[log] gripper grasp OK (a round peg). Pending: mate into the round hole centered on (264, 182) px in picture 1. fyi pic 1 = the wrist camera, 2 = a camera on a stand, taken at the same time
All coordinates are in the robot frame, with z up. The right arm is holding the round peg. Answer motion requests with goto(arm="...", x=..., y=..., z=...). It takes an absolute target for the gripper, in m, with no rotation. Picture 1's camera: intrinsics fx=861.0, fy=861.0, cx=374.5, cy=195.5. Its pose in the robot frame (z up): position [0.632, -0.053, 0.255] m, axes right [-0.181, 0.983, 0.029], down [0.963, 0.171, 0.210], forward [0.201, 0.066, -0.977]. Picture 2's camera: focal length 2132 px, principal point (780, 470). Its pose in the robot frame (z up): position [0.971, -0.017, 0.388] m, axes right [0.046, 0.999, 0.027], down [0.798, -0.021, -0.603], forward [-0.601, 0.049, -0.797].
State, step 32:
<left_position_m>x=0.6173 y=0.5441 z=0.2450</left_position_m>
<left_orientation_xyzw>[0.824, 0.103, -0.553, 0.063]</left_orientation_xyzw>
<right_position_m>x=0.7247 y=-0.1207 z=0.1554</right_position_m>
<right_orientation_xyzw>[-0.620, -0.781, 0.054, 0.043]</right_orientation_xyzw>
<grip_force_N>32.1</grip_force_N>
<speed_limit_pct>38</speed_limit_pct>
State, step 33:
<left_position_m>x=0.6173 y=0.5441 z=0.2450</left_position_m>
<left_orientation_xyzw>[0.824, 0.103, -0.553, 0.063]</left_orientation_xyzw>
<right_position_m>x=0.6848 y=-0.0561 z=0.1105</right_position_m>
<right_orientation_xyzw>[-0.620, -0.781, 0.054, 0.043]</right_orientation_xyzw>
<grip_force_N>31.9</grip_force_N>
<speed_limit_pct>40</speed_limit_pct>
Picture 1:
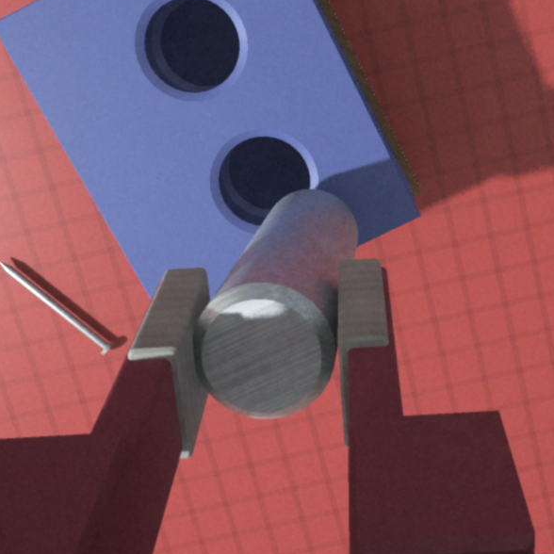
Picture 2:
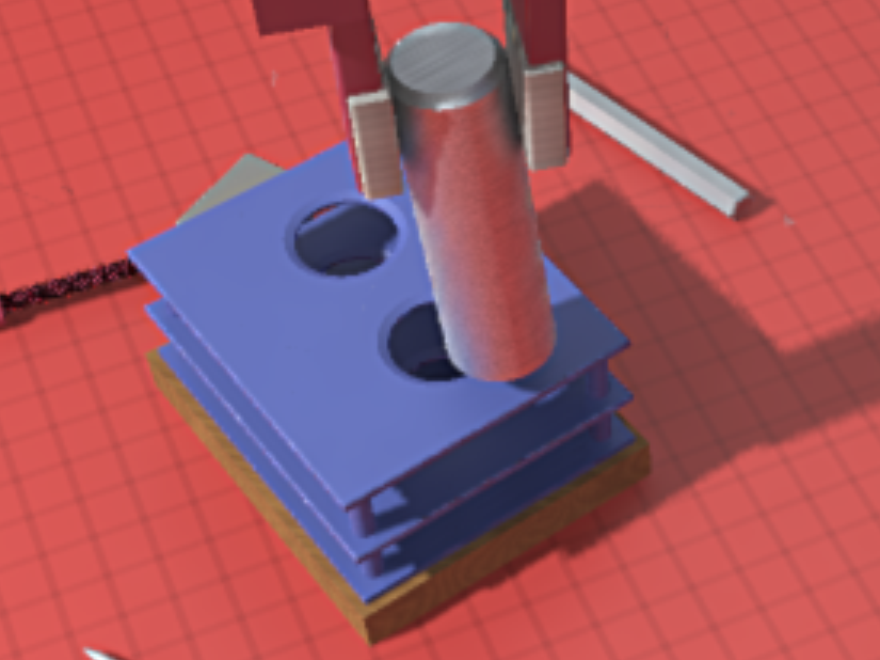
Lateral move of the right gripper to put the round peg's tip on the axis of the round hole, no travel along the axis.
goto(arm="right", x=0.6761, y=-0.0698, z=0.1105)

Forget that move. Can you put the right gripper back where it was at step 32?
goto(arm="right", x=0.7247, y=-0.1207, z=0.1554)
